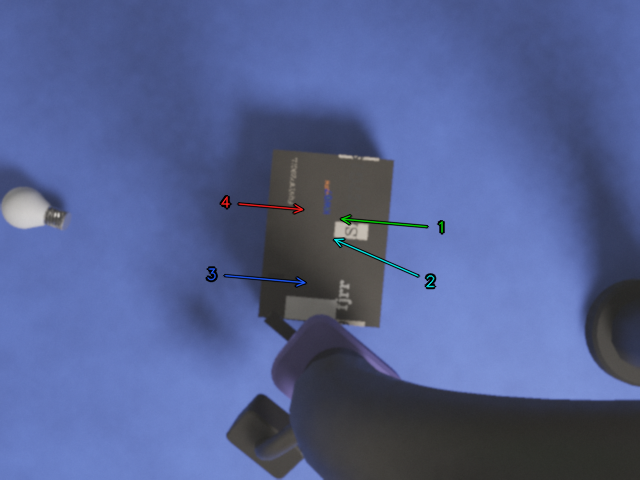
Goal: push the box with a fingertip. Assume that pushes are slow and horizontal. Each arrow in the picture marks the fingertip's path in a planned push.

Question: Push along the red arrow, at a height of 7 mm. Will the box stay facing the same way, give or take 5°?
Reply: No
